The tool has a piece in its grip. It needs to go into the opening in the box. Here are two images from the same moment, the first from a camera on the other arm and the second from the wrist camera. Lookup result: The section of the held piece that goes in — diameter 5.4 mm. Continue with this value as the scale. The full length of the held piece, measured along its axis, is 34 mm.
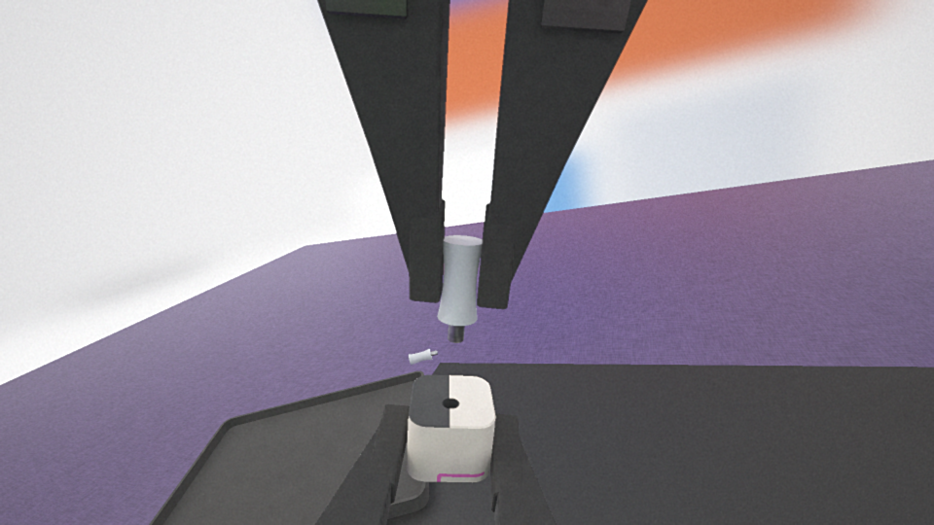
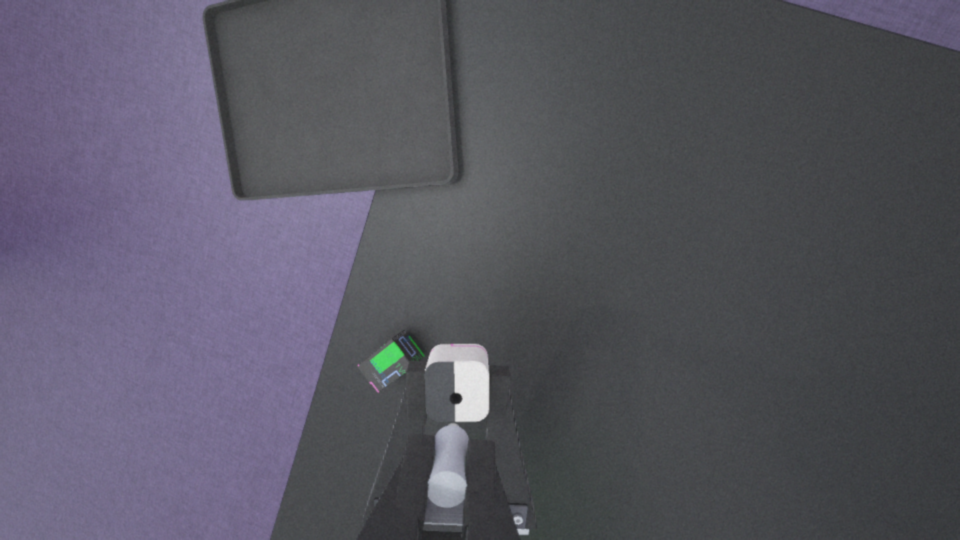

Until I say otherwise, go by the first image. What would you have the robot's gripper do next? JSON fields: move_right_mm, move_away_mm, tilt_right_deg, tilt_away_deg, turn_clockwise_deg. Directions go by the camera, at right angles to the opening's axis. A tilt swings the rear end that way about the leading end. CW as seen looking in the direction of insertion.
{"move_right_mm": 0.0, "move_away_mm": 0.0, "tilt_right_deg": 0, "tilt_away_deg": 0, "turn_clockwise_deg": 0}
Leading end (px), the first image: (455, 339)
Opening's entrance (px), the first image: (450, 403)
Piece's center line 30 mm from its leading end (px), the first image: (462, 251)
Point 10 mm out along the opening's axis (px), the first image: (452, 378)
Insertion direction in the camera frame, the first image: [-0.08, 0.96, 0.28]
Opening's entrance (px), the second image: (456, 398)
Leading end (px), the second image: (452, 429)
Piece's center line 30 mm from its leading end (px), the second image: (447, 481)
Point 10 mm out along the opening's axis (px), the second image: (454, 409)
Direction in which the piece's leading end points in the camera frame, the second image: [-0.01, -0.18, 0.98]
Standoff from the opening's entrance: 25 mm
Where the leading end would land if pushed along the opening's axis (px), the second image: (456, 398)
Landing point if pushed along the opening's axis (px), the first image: (450, 403)
